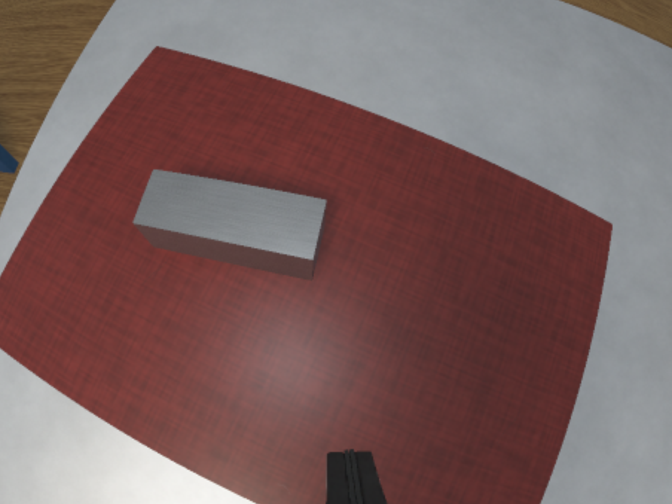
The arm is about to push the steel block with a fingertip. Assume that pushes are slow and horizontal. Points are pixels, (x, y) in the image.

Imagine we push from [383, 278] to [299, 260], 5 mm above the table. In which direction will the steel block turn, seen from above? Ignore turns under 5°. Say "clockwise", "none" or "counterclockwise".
none
